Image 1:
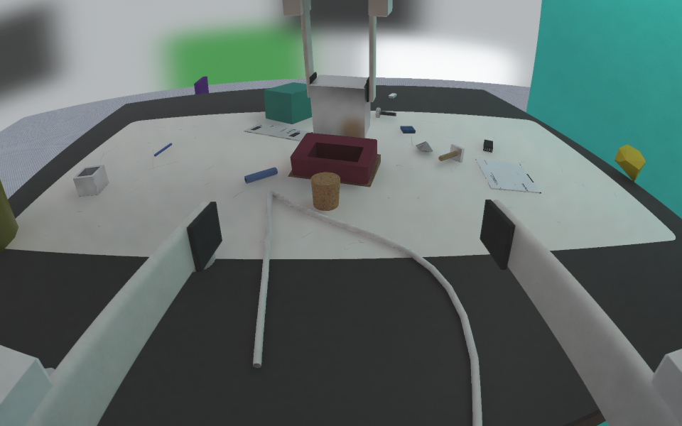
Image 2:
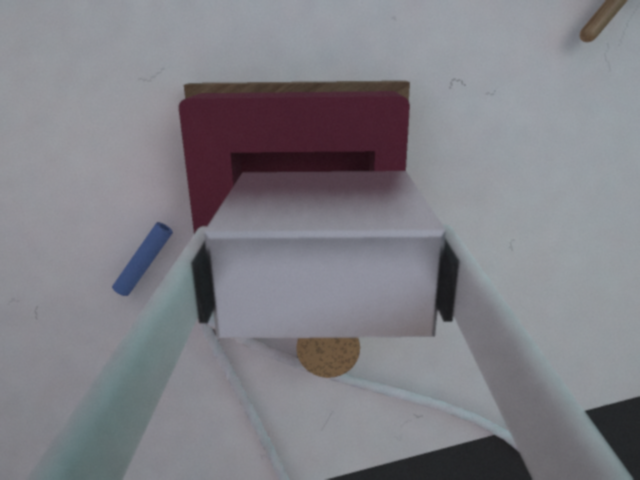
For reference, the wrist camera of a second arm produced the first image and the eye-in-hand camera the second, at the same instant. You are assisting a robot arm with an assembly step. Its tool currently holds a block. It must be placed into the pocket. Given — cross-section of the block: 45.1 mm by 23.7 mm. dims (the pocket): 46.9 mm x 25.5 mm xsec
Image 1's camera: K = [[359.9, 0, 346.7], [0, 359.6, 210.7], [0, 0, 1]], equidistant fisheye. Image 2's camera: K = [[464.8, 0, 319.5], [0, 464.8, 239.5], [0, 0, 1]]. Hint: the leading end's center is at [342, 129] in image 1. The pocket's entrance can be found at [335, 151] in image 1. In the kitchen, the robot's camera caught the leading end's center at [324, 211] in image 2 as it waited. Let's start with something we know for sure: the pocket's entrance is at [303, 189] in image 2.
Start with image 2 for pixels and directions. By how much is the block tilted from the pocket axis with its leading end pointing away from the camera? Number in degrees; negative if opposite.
0
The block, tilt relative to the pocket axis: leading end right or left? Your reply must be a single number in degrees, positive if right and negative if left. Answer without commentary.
0
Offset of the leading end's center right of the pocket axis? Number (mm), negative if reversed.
7
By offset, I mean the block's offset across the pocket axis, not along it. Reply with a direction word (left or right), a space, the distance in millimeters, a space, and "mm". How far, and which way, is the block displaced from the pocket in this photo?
right 7 mm
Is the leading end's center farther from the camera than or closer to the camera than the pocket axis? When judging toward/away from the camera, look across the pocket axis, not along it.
Closer
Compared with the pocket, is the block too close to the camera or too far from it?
Too close
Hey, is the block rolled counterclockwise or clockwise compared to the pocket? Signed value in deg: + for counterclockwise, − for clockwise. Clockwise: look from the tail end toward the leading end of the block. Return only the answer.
0
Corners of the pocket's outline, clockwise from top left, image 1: [315, 142], [363, 147], [357, 162], [307, 156]
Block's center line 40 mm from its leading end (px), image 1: [340, 87]
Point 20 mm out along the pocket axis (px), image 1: [334, 132]
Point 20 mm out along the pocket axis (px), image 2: [300, 209]
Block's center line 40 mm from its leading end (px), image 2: [325, 273]
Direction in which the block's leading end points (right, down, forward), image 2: [0.01, -0.38, 0.92]
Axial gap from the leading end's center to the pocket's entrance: 24 mm
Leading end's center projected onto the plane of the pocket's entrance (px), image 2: [324, 188]
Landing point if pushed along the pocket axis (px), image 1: [343, 152]
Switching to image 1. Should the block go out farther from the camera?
Yes
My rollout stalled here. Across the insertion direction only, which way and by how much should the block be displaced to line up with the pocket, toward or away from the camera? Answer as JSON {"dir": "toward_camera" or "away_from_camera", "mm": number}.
{"dir": "away_from_camera", "mm": 2}
